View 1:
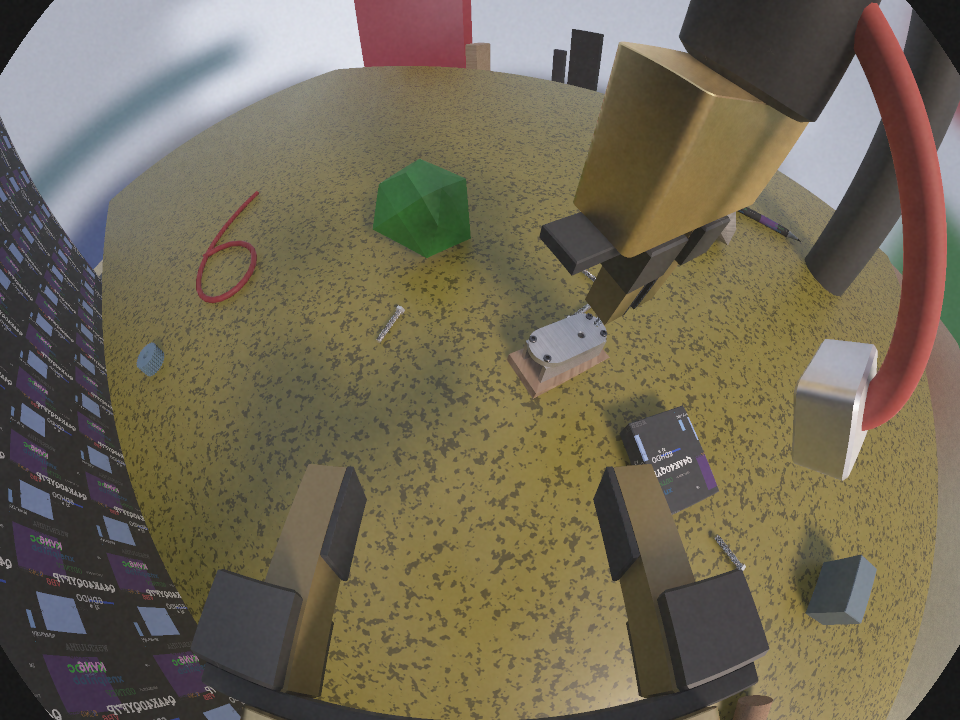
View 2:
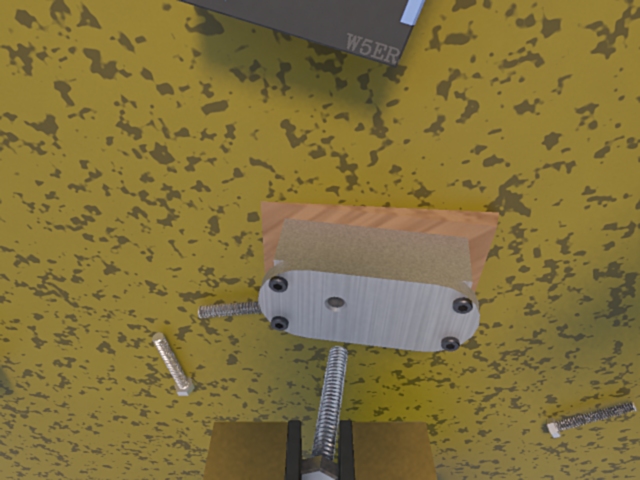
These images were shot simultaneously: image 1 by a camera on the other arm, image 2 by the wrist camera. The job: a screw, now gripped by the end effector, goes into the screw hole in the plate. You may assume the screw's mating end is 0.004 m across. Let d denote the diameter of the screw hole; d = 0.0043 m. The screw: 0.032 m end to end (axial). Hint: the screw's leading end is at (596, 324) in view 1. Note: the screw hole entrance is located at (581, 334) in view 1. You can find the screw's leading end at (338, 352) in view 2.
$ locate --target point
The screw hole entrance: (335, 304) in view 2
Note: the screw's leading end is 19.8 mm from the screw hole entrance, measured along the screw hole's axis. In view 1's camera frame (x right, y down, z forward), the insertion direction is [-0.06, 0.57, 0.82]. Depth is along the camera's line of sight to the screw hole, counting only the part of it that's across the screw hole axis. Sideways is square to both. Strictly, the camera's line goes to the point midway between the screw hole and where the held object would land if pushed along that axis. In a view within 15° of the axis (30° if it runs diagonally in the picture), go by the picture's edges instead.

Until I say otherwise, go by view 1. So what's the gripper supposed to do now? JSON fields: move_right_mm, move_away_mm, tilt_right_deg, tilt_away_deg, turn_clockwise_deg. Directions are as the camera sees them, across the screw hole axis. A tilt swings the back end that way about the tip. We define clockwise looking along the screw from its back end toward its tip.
{"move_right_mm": -5.3, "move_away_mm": 6.1, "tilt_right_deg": -11, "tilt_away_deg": 5, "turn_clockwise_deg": 0}

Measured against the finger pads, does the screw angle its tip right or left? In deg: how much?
Unclear from this view: somewhere between 20° left and 20° right. I'd look again from closer, or from another side.

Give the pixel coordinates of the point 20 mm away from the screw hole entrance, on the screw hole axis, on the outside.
(591, 313)

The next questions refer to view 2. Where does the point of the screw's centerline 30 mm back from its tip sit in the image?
(319, 475)

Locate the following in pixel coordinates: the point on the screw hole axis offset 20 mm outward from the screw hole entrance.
(326, 372)

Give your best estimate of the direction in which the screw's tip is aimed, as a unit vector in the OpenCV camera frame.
[0.14, -0.51, 0.85]

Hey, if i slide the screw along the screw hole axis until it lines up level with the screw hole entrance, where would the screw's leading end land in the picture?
(346, 284)

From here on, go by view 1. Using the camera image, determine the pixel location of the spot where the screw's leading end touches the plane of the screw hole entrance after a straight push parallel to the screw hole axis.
(586, 345)
